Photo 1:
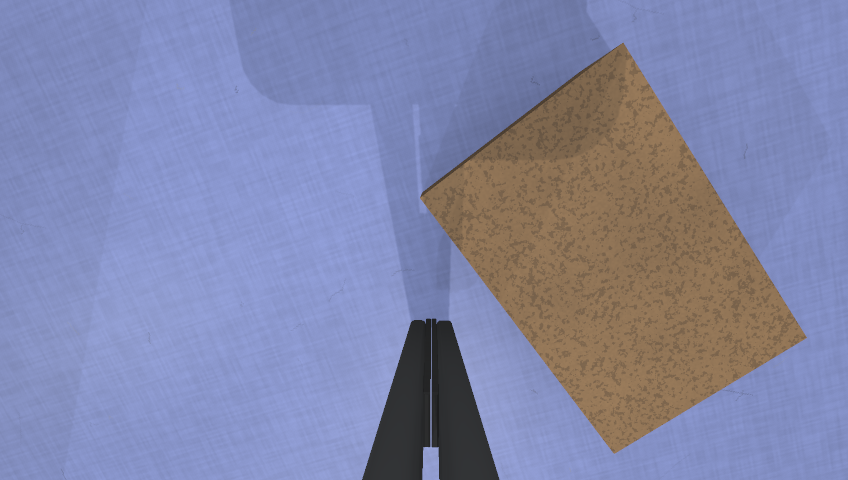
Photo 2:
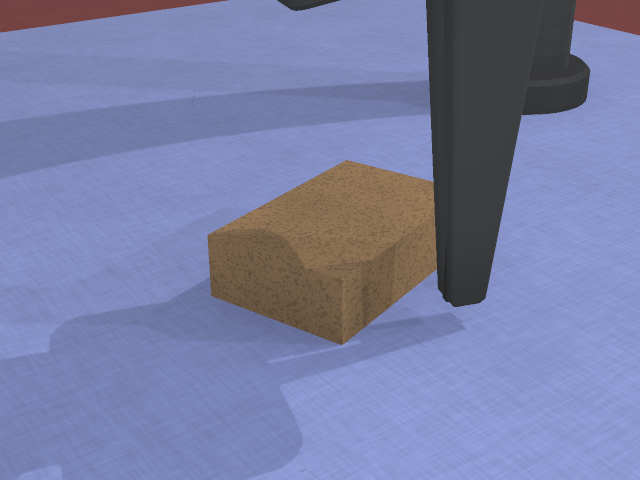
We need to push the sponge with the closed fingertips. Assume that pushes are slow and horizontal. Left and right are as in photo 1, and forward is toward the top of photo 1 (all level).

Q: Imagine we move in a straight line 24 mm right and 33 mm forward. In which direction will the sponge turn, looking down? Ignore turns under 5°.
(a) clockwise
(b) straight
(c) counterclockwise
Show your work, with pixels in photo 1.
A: The push goes from (431, 337) to (511, 237).
In photo 1, it goes mostly up.
The center of mass is at (596, 258). Projected to the push's height, it's at (591, 255).
The push's line passes left of the center of mass.
Pushing up, left of the center of mass, turns it clockwise.
Answer: a
